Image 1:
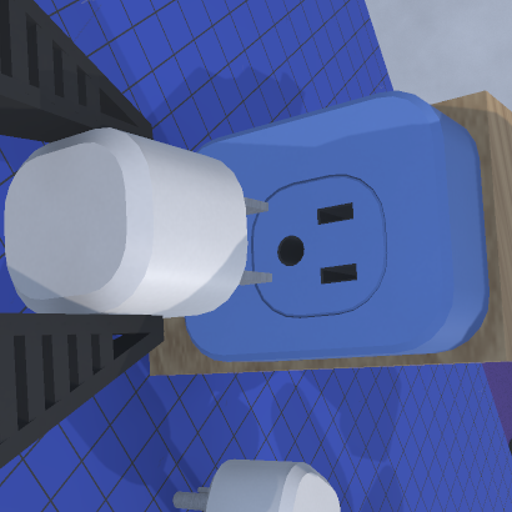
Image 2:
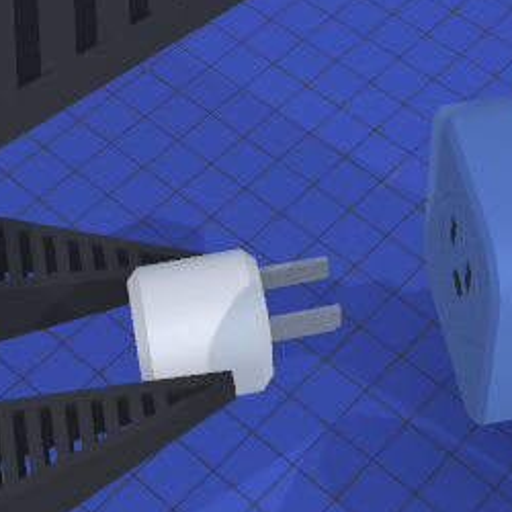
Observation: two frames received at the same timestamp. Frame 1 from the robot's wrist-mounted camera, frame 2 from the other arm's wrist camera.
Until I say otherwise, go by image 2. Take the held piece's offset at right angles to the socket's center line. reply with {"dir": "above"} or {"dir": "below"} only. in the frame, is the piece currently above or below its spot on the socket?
{"dir": "below"}
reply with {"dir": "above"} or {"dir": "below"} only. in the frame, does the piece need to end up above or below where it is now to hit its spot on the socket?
{"dir": "above"}
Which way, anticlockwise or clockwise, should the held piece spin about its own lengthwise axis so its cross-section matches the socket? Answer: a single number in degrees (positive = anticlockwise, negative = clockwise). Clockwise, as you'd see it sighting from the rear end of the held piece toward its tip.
0.6
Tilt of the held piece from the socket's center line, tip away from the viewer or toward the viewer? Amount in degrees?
Away, 0.7°
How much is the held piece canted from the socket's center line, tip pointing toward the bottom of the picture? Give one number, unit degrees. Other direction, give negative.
-1.2
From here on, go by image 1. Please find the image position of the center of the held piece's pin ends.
x=233, y=248
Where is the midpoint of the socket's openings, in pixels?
x=314, y=247
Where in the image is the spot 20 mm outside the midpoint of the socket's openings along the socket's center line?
x=264, y=236
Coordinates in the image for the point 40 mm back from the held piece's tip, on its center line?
x=76, y=225
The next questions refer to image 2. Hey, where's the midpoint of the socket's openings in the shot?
x=459, y=267
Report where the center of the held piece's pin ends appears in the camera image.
x=334, y=304
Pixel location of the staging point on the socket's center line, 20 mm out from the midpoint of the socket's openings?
x=370, y=282
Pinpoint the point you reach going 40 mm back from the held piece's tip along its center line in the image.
x=150, y=338
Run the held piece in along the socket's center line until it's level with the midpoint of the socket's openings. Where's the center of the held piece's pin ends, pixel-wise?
x=462, y=282
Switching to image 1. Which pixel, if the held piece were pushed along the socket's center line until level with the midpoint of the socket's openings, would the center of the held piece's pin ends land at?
x=309, y=262
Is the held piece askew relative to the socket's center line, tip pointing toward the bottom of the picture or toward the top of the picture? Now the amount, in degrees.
Up, 1.3°
